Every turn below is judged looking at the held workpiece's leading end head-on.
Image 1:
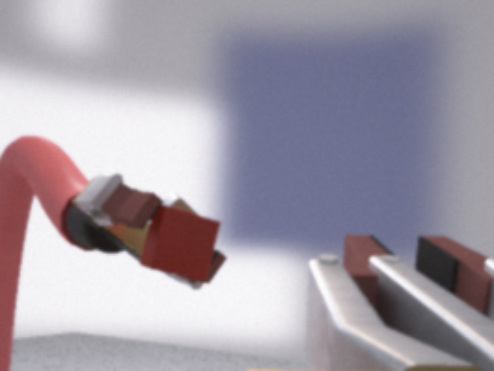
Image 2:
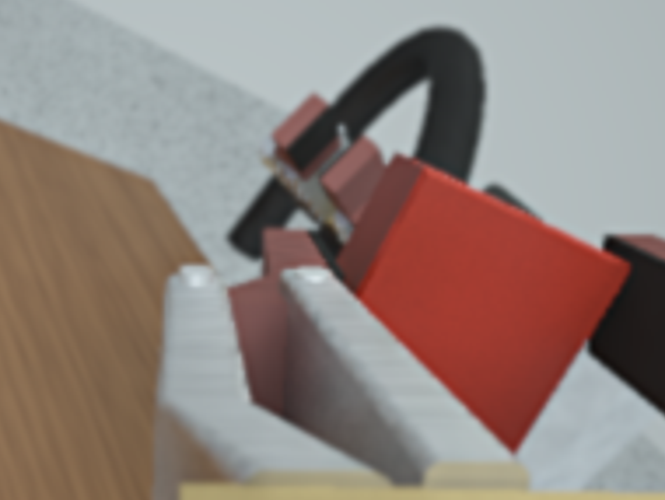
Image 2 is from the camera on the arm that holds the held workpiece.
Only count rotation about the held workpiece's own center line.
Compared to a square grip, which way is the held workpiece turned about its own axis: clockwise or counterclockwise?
counterclockwise
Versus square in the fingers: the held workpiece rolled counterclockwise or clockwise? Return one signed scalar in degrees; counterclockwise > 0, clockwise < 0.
24
